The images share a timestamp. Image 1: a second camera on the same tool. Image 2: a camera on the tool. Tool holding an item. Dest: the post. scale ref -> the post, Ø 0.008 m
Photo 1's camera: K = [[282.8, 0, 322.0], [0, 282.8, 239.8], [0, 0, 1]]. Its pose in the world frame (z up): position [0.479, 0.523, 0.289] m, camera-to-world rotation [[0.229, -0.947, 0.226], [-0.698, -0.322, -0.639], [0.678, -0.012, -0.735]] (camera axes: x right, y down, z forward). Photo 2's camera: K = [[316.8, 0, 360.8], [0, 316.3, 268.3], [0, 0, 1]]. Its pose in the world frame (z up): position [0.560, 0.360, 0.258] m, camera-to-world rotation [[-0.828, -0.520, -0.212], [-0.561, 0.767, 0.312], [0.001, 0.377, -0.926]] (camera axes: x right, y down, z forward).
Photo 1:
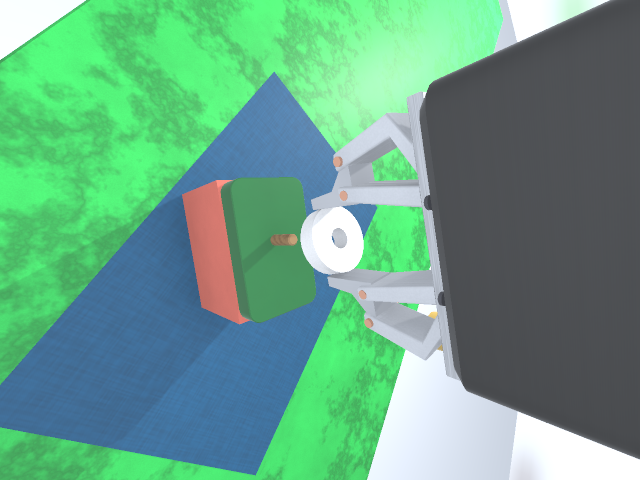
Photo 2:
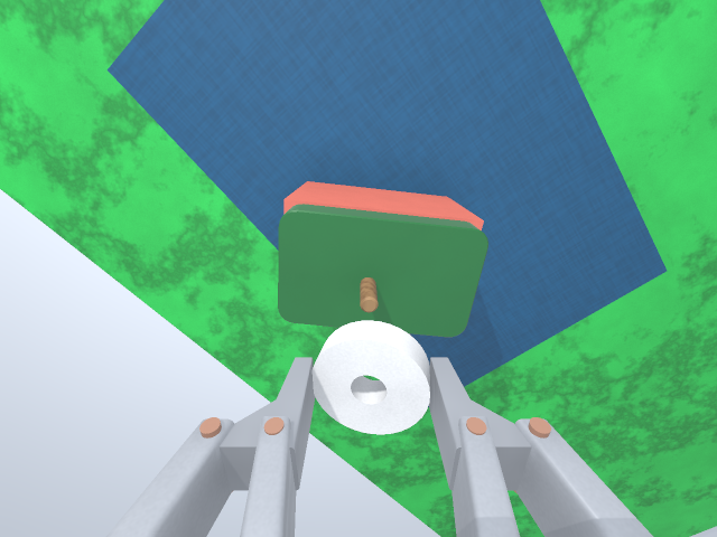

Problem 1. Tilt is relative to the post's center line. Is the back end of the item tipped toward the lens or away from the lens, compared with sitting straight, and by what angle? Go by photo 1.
Toward the lens, 3°
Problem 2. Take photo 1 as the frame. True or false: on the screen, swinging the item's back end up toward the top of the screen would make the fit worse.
True
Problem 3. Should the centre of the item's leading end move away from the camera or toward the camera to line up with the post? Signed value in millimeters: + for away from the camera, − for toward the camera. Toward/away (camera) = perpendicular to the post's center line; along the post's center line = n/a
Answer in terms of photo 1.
3
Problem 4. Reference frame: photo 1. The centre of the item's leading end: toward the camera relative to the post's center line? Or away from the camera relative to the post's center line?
toward
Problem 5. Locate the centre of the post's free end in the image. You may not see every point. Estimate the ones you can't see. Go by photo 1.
(293, 239)
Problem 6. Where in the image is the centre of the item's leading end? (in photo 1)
(327, 241)
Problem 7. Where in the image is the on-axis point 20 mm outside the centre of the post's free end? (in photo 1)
(312, 239)
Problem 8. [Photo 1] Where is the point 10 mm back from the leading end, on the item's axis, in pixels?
(338, 238)
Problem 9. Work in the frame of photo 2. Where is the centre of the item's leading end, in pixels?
(373, 367)
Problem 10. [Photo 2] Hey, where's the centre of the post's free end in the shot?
(369, 305)
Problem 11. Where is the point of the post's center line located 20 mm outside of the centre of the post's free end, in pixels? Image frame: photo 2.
(370, 330)
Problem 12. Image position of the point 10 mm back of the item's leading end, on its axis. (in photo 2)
(369, 388)
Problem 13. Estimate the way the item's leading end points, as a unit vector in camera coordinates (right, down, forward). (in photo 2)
[0.19, -0.38, 0.91]
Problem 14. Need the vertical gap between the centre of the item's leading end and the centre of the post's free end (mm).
37 mm
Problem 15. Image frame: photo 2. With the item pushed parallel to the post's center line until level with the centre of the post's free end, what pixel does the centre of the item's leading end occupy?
(370, 313)
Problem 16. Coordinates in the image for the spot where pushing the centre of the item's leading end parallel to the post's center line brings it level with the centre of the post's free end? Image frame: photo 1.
(289, 242)
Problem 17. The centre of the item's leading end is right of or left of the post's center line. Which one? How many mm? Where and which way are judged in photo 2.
right, 1 mm
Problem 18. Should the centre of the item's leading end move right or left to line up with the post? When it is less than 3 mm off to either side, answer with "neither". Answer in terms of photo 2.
neither
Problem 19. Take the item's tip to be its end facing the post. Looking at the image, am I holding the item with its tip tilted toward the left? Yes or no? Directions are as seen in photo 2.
No
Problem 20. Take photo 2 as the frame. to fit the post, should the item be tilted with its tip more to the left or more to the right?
left
